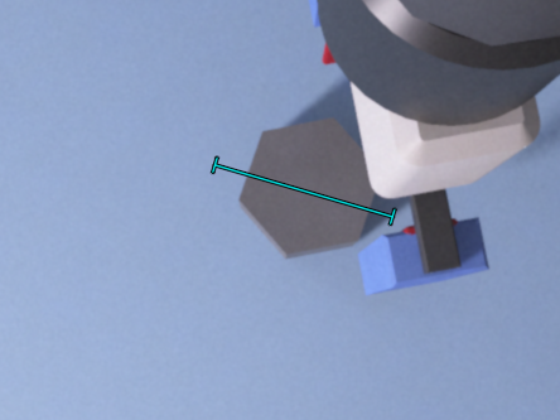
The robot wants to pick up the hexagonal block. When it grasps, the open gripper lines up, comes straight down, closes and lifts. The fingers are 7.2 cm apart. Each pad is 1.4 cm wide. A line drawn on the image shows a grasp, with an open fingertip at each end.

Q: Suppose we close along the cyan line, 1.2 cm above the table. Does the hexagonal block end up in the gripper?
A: Yes
